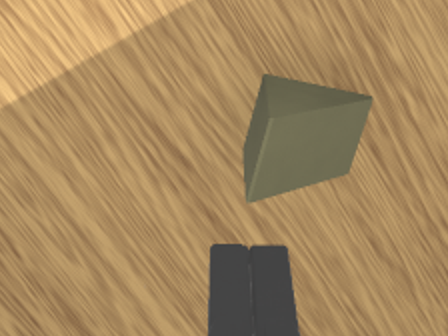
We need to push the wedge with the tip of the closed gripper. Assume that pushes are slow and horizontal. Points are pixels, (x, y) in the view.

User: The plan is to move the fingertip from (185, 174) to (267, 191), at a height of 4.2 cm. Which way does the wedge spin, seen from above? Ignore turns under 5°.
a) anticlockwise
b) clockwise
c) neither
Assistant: a

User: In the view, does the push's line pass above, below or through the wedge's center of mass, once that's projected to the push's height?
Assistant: Below it

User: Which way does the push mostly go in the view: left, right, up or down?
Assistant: right
